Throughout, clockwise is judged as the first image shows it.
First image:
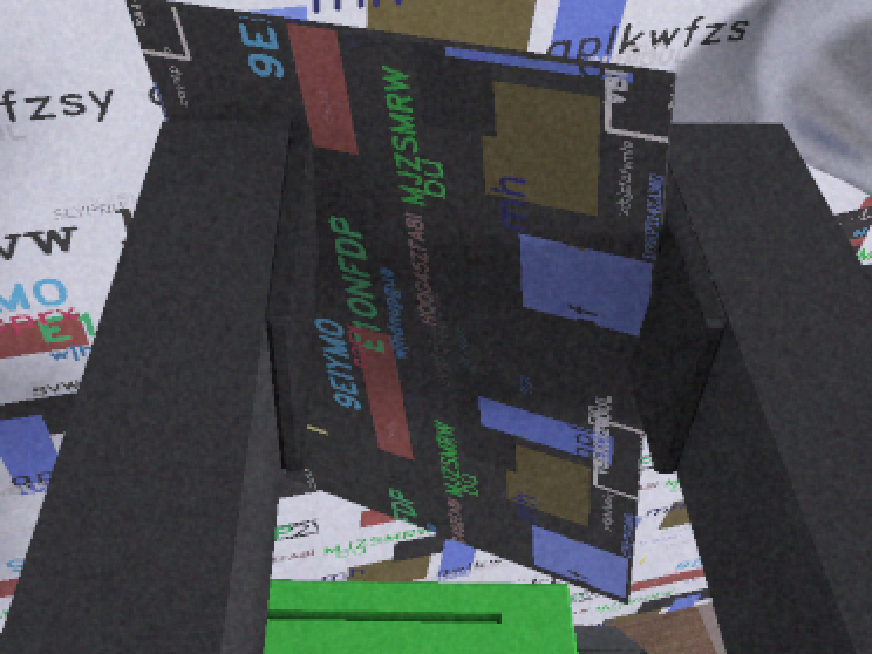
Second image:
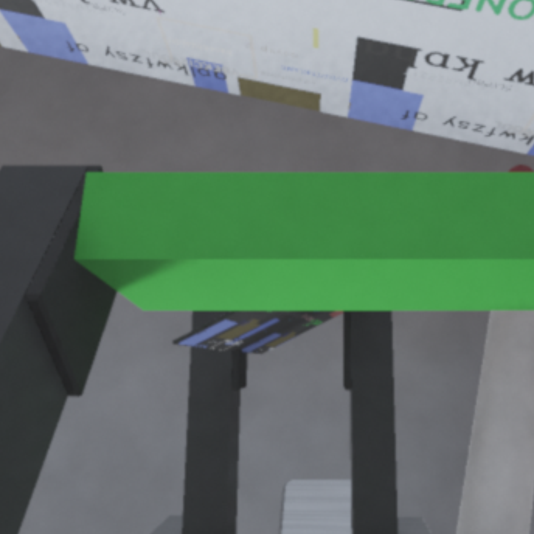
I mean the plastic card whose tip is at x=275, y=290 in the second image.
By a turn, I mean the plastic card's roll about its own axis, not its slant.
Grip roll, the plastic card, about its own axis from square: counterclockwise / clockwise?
Clockwise
